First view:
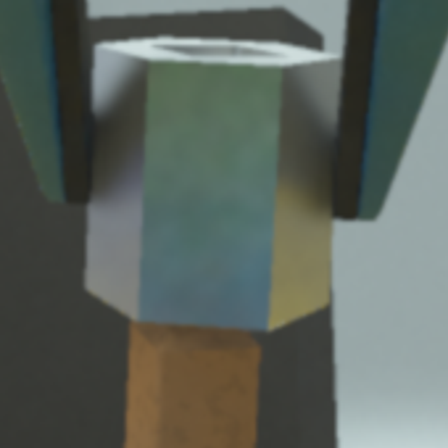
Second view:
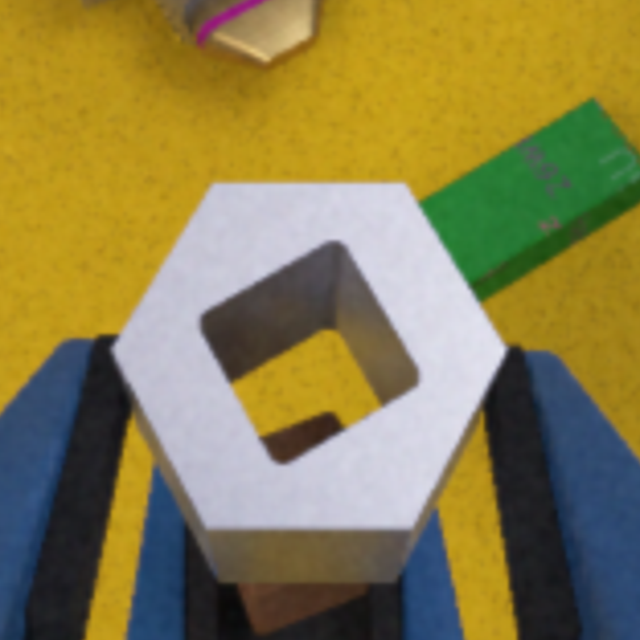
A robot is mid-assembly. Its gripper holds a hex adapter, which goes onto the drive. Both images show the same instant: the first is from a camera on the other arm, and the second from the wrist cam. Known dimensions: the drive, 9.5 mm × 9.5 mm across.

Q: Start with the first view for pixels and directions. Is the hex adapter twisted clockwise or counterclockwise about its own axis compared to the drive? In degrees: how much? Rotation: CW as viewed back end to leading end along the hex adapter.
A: Counterclockwise, 9.3°
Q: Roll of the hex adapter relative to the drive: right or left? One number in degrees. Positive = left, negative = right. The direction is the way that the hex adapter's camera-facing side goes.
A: -9.3
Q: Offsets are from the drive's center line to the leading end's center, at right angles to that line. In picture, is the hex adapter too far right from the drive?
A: Yes
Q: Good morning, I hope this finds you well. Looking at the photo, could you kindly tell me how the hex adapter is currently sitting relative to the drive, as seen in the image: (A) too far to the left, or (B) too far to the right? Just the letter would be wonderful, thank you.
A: B
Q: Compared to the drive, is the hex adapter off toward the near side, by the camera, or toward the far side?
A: Toward the far side, 4.5 mm.
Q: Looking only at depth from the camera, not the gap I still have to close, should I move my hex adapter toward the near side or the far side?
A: Toward the near side.
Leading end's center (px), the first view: (206,298)
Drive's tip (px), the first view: (194,312)
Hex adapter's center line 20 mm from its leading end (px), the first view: (216,85)
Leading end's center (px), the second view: (307,426)
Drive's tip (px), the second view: (293,497)
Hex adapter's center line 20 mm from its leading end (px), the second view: (308,361)
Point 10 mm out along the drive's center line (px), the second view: (293,470)
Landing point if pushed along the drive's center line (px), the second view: (307,427)
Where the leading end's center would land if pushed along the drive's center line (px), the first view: (206,299)
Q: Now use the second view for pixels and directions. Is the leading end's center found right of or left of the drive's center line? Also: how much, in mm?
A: Right, 0.9 mm
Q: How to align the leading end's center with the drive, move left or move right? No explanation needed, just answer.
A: Left
